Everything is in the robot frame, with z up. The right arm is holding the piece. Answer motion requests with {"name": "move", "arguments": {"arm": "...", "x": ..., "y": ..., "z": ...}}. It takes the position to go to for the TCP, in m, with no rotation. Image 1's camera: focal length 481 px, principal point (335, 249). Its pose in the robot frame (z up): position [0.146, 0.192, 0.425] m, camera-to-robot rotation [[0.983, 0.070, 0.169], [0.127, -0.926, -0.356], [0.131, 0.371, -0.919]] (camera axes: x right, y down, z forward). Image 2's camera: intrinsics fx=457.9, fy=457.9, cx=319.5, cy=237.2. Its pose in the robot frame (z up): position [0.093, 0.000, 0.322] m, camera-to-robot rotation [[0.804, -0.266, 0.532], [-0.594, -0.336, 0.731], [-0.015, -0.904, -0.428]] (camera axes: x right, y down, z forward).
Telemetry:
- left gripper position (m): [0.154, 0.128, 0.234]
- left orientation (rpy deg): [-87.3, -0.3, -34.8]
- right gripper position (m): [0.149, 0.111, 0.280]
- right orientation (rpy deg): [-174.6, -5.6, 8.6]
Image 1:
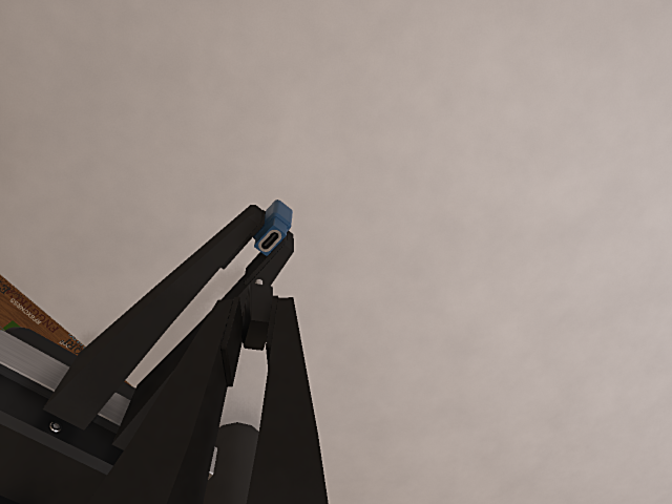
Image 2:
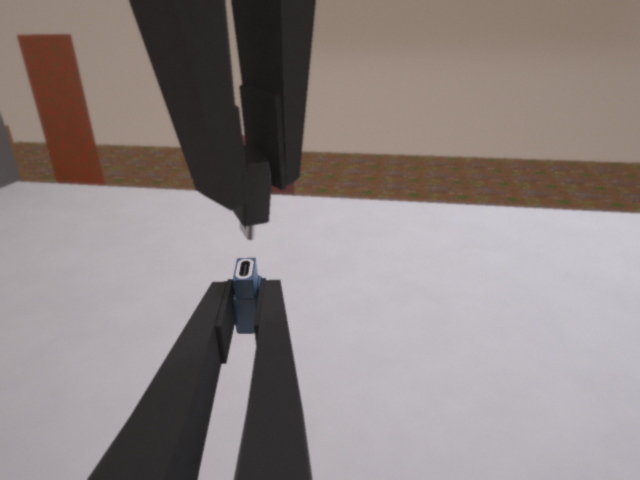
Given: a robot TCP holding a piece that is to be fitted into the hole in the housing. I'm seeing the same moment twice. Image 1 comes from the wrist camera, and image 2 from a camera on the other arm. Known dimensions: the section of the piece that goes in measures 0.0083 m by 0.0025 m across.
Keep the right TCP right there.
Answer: {"name": "move", "arguments": {"arm": "right", "x": 0.149, "y": 0.111, "z": 0.280}}
